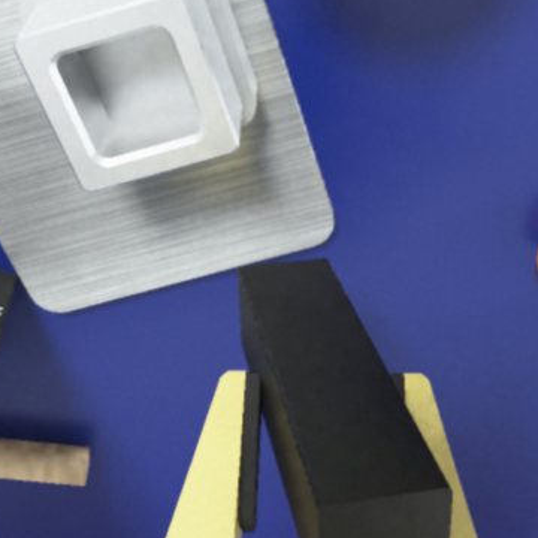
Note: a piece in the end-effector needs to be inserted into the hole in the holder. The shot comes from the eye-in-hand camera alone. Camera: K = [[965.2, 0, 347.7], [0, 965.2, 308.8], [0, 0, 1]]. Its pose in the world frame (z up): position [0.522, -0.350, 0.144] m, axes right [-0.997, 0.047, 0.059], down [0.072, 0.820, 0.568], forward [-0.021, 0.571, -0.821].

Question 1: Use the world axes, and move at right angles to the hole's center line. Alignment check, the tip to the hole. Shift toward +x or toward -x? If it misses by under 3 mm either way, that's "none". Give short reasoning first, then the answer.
Move to the right ≈ -24.2 mm, along [-0.97, 0.23, 0.00]
Move away from the viewer ≈ -26.3 mm, along [0.23, 0.97, 0.00]
x: -24.2 × -0.97 + -26.3 × 0.23 = 17.4 mm
Answer: +x
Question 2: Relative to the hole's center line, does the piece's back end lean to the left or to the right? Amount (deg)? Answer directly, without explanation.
9° right
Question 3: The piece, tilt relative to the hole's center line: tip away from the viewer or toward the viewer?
Away
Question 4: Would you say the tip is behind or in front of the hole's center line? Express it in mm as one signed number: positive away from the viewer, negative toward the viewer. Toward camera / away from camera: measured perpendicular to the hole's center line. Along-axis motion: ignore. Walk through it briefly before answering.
Tip at x=284, y=303, hole at x=129, y=98
Gap along the axis ≈ 4.0 mm
Pushed straight in, it lands at x=284, y=288
Its miss has a component of 166.7 px away from the viewer
Scale that way ≈ 6.33 px/mm
Offset = 166.7 / 6.33 = 26.3 mm
Answer: 26.3
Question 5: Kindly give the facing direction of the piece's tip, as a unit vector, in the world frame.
[0.19, 0.11, -0.98]
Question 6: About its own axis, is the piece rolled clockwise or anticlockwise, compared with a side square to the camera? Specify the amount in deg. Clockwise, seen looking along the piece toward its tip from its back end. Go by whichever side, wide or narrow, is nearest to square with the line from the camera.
18° clockwise
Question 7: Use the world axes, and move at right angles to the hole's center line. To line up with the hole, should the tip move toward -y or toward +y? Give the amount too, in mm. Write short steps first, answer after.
Move to the right ≈ -24.2 mm, along [-0.97, 0.23, 0.00]
Move away from the viewer ≈ -26.3 mm, along [0.23, 0.97, 0.00]
y: -24.2 × 0.23 + -26.3 × 0.97 = -31.1 mm
Answer: 31.1 mm -y
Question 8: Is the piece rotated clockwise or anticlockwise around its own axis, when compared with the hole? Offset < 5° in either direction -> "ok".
Clockwise
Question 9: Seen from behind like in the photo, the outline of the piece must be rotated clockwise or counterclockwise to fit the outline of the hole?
counterclockwise
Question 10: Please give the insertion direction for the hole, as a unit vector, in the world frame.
[0.00, 0.00, -1.00]
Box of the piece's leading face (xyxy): [237, 257, 329, 347]
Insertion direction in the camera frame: [-0.06, -0.57, 0.82]
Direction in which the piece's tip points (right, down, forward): [-0.24, -0.45, 0.86]
